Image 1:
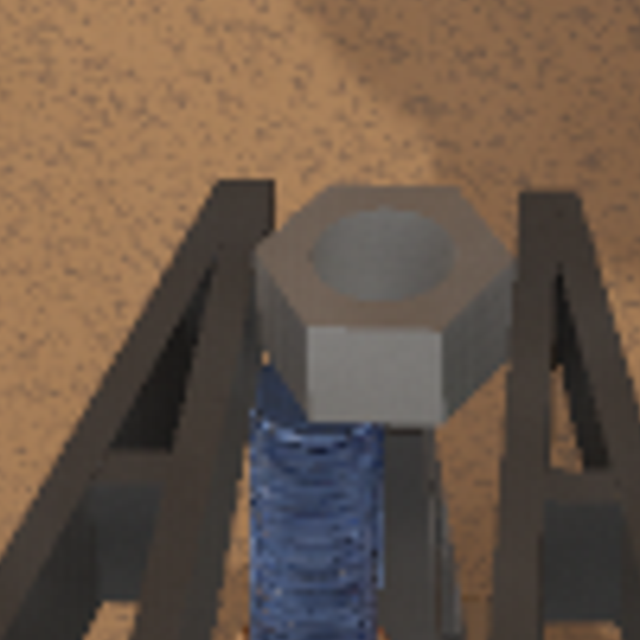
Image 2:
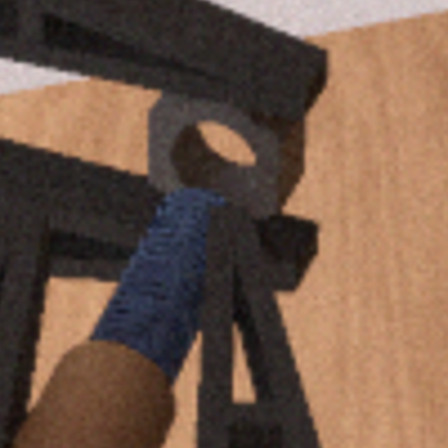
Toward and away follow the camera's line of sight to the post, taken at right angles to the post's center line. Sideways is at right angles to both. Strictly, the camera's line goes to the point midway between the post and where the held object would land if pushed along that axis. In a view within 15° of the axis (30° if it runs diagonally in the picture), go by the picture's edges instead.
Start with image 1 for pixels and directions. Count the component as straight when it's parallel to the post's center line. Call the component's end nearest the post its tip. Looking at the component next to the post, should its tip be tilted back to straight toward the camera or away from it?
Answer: Its tip should be tilted back away from the camera.

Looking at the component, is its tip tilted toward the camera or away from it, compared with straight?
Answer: toward

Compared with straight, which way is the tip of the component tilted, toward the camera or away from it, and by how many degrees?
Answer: Toward the camera, 3.7°

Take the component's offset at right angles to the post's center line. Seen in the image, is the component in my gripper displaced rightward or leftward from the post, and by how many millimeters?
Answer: Rightward, 4.0 mm
